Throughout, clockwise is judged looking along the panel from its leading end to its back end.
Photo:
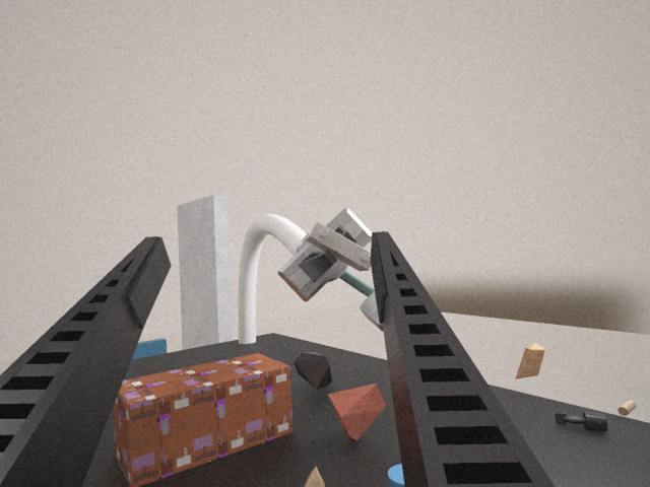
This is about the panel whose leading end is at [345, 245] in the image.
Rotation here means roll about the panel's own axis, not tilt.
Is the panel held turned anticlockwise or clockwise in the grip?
Anticlockwise
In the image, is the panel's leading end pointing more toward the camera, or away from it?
Toward
